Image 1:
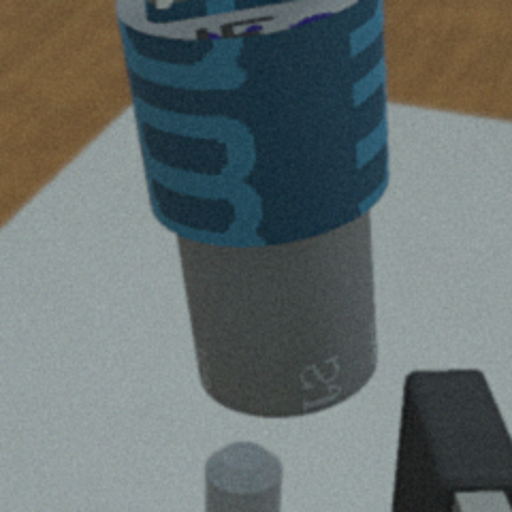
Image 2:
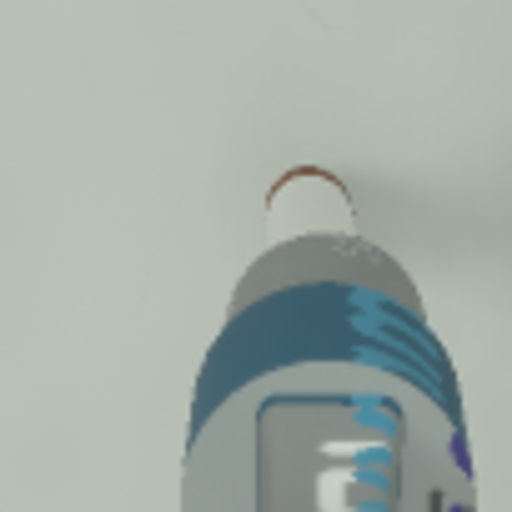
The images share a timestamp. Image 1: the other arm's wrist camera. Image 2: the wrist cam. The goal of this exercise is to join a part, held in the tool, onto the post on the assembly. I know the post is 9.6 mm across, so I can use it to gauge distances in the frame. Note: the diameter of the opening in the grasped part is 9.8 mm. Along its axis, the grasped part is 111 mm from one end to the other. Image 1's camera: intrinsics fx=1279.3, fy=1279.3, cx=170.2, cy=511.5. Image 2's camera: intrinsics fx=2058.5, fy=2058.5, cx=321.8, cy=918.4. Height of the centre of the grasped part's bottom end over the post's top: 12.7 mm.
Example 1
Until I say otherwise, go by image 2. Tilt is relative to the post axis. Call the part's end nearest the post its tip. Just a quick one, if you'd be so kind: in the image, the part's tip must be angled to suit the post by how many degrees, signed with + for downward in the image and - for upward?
+7°

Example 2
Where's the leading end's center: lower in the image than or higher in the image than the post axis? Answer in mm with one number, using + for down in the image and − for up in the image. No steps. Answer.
-4.8

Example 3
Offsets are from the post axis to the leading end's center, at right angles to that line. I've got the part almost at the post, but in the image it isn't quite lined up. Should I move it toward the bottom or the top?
bottom

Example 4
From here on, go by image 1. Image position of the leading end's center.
(287, 365)

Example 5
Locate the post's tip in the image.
(244, 455)

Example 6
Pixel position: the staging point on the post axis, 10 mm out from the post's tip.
(245, 388)

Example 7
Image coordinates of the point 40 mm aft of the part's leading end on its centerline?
(250, 18)

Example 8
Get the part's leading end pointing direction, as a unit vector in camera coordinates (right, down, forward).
[0.15, 0.75, 0.65]

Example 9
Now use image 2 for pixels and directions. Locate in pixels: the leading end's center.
(325, 334)

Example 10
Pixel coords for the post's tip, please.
(325, 355)

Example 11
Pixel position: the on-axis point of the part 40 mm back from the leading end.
(327, 491)

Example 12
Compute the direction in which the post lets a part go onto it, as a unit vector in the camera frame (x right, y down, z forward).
[-0.02, -0.46, 0.89]

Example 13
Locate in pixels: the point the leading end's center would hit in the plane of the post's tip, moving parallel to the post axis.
(322, 309)

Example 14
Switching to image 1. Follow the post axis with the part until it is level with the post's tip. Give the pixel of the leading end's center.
(283, 451)

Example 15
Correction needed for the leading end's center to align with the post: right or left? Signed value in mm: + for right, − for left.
-4.7

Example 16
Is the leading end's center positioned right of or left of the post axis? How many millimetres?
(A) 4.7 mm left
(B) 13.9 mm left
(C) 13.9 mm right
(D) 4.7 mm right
D
